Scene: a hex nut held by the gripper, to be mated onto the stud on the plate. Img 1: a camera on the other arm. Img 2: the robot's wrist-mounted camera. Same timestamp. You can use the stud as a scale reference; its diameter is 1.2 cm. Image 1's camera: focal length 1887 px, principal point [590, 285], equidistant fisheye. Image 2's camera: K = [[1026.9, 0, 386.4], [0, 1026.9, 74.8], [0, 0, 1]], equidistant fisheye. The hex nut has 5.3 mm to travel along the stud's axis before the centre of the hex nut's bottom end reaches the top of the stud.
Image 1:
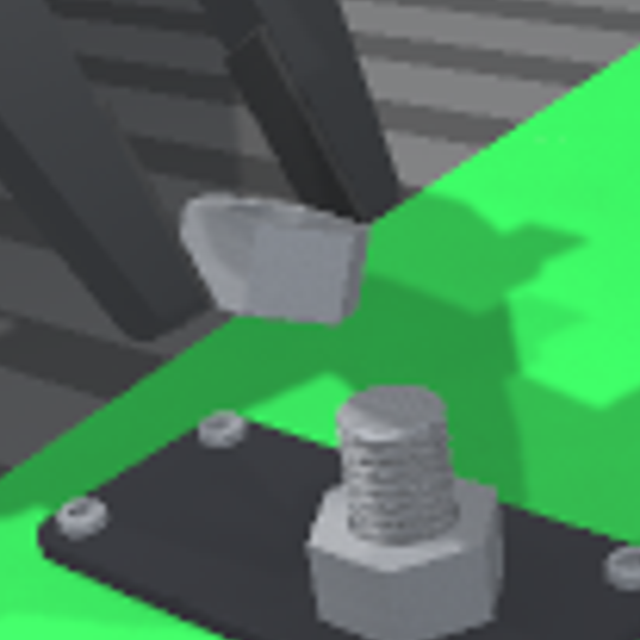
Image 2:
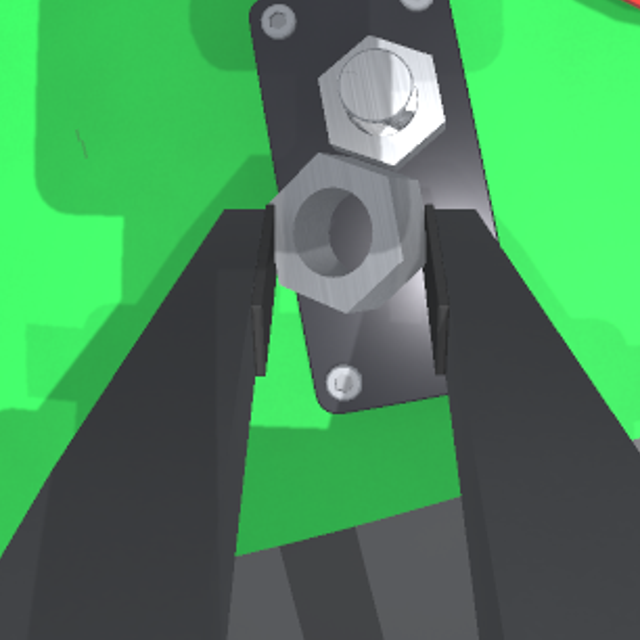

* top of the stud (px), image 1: [389, 408]
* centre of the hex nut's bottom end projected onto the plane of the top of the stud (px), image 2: [369, 233]
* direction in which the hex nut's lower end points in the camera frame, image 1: [-0.18, 0.97, 0.13]
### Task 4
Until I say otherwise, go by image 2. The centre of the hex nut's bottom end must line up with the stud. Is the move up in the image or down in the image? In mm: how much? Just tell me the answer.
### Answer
up, 22.5 mm
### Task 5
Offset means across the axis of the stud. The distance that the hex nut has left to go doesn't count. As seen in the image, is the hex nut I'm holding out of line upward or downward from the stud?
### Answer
downward
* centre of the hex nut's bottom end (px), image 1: [265, 302]
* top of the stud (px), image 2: [375, 84]
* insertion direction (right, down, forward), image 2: [0.06, 0.19, 0.98]
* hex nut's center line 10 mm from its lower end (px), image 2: [332, 232]
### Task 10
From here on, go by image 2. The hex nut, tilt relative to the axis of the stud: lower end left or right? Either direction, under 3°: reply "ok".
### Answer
right
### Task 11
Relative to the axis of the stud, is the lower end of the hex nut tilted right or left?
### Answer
right
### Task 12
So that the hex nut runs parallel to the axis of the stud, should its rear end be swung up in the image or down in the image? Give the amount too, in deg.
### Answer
up, 2°
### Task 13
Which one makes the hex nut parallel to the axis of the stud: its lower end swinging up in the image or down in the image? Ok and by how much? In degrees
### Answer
down, 2°
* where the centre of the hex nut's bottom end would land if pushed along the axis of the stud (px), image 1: [272, 344]
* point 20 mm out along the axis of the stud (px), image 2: [364, 57]
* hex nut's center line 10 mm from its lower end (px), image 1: [279, 215]
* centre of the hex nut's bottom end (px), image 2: [366, 232]
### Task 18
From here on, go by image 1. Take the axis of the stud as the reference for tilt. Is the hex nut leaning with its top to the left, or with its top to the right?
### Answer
Top to the right
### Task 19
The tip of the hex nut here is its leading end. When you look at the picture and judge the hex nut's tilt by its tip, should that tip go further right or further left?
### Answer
The tip should go further right.
